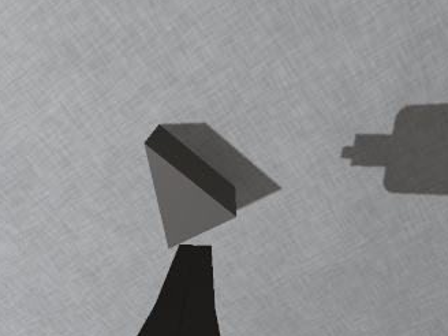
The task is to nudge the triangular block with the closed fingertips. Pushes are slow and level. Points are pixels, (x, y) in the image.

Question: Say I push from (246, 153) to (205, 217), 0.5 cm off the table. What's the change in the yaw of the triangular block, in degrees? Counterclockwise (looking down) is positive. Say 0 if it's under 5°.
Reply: -56
